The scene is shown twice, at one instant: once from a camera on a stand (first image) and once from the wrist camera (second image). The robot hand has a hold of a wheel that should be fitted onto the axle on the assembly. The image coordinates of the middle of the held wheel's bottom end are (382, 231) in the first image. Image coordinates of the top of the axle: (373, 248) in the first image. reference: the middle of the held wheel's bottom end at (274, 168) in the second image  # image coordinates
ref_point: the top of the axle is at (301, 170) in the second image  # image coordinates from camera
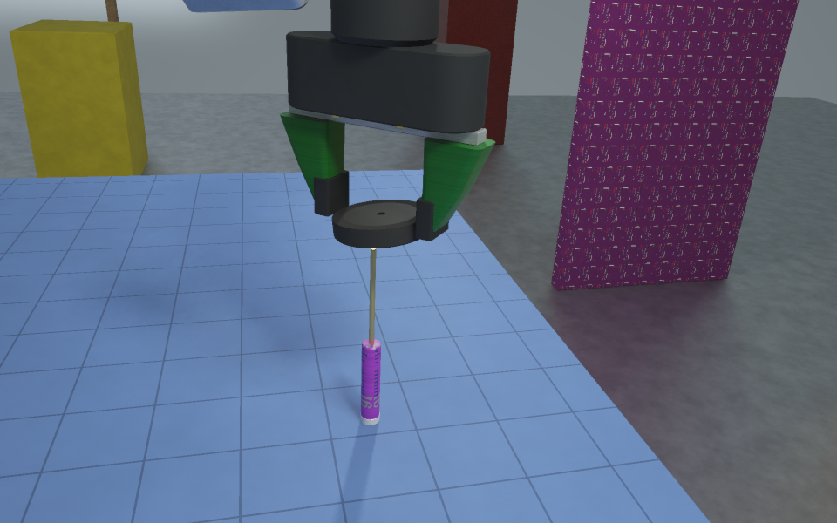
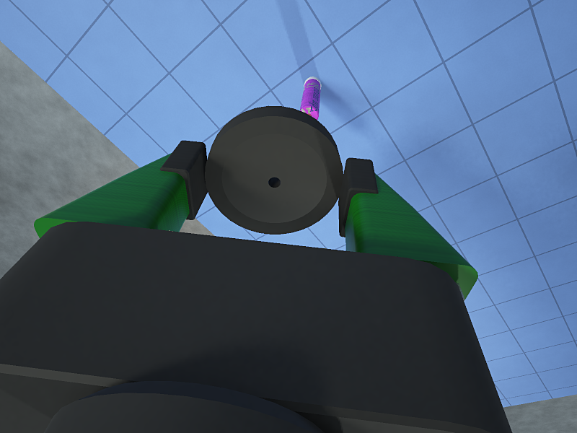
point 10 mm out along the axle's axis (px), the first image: (373, 231)
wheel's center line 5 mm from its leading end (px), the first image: (381, 222)
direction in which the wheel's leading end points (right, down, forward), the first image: [0.05, 0.93, 0.37]
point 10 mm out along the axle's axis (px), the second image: (300, 182)
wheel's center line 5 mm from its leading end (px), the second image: (274, 175)
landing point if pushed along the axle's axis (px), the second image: (279, 150)
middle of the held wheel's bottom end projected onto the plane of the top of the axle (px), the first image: (381, 258)
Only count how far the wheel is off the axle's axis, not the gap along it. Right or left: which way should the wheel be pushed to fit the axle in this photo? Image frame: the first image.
It should be pushed to the left.
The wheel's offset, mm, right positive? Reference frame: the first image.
4.5 mm
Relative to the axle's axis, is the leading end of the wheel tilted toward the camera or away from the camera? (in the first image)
toward
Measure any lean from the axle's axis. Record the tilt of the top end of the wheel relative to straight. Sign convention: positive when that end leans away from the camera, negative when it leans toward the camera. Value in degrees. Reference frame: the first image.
3°
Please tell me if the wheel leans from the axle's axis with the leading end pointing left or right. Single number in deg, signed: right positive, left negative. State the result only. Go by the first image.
6
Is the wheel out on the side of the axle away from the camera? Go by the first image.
No
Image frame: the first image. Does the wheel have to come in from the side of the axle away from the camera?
No
